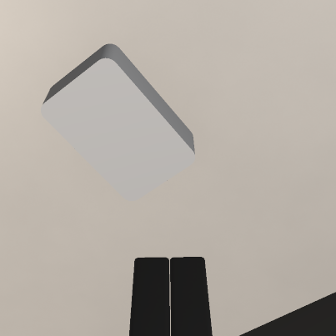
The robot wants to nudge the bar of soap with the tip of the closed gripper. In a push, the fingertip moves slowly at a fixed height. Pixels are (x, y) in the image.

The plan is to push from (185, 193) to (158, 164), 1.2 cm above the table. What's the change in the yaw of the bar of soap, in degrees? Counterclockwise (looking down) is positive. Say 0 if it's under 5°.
0
